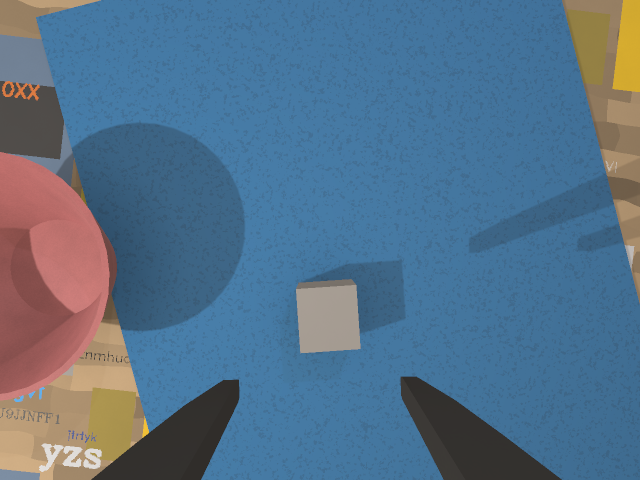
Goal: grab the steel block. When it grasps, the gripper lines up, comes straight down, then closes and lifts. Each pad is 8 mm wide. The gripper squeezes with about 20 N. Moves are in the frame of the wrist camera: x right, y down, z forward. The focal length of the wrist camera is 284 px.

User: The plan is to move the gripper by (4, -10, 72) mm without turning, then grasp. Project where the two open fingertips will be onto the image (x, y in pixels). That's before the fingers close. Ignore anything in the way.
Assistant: (279, 312) and (374, 310)

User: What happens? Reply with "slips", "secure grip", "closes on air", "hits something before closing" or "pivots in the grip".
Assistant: secure grip

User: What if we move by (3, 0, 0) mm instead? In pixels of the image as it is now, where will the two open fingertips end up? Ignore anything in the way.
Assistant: (246, 388) and (407, 385)

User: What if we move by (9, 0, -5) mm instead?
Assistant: (261, 395) and (430, 392)

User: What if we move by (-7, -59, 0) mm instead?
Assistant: (219, 229) and (381, 227)

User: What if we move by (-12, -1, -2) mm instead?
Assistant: (204, 389) and (368, 386)
